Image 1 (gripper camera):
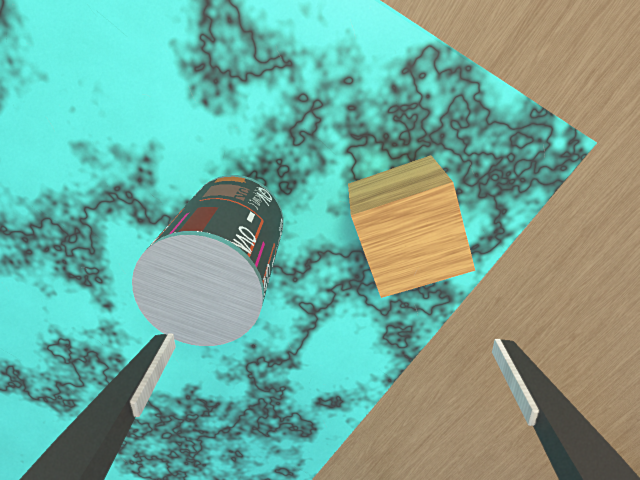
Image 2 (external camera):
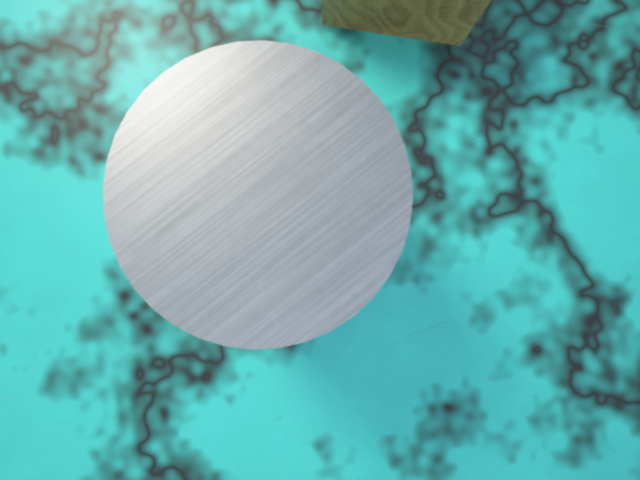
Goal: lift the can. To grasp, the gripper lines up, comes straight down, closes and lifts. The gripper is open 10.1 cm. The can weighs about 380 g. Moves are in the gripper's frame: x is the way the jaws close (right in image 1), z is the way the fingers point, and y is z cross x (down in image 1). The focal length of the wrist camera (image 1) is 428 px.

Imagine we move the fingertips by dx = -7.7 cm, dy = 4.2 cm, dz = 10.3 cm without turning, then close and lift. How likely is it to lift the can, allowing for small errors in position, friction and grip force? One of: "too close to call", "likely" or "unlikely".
likely
